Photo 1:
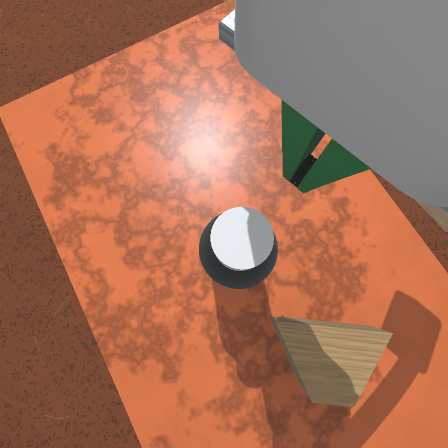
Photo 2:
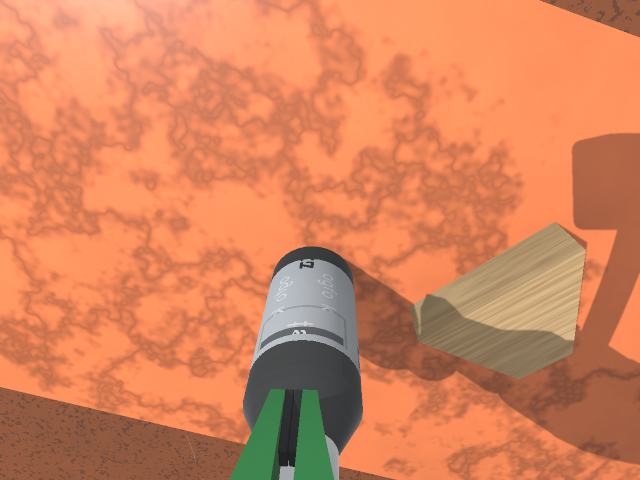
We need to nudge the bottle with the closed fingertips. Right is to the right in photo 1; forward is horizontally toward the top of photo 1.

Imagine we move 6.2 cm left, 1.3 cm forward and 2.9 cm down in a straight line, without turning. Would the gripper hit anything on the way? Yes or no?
No
